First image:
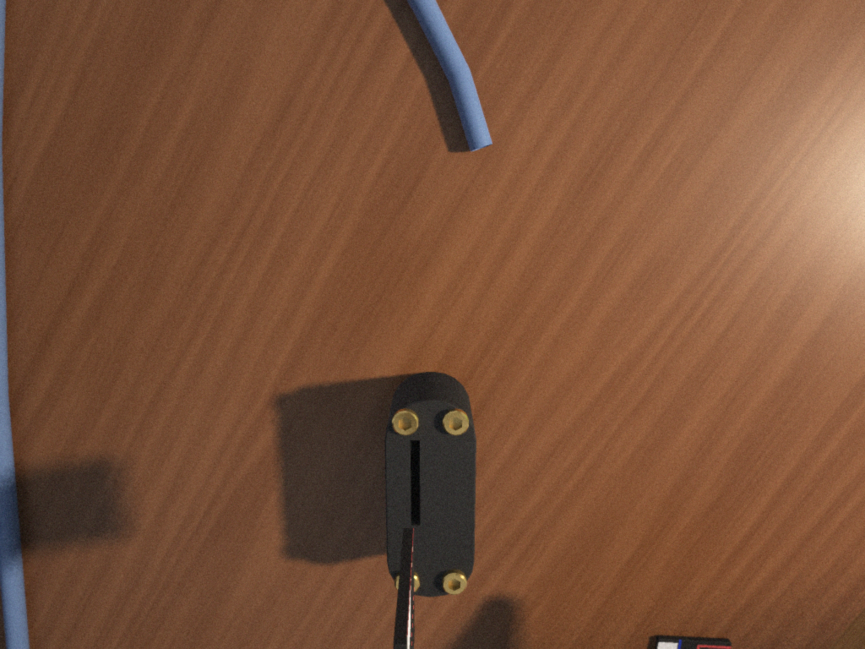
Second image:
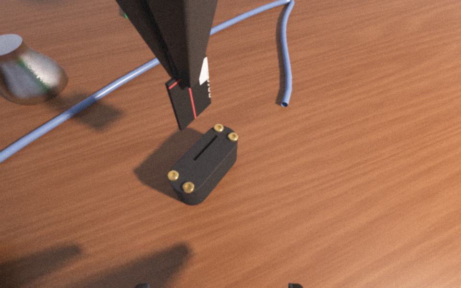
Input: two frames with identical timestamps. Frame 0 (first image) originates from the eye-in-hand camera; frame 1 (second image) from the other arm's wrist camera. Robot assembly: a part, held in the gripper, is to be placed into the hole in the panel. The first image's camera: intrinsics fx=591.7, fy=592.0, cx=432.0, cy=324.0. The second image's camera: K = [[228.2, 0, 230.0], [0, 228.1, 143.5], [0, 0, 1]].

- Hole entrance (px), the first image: [415, 483]
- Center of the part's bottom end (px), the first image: [409, 580]
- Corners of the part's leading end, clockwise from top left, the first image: [403, 527], [413, 527], [414, 631], [404, 631]
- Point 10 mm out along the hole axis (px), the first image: [414, 502]
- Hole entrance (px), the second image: [205, 147]
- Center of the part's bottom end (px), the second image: [195, 116]
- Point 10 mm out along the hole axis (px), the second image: [204, 139]
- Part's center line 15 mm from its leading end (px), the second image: [192, 96]
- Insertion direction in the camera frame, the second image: [0.00, 0.53, 0.85]
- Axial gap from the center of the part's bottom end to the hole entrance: 36.2 mm
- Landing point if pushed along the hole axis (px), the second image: [202, 150]
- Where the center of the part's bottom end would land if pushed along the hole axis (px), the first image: [414, 494]
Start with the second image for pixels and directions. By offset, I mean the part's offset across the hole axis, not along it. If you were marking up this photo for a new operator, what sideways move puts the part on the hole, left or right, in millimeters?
Right, 2.5 mm
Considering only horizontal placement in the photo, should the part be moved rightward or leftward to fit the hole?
It should be moved rightward.
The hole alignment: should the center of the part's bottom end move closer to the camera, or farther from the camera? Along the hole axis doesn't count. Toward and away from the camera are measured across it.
Farther
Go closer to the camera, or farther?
Farther.
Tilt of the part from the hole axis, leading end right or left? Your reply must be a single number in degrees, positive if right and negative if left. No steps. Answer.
0
